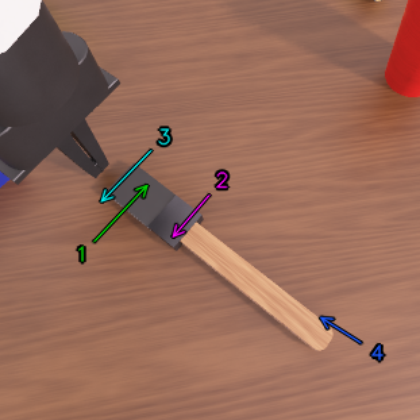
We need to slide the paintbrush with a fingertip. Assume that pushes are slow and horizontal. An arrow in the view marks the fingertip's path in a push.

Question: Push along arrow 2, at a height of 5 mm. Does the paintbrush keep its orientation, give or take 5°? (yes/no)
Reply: no
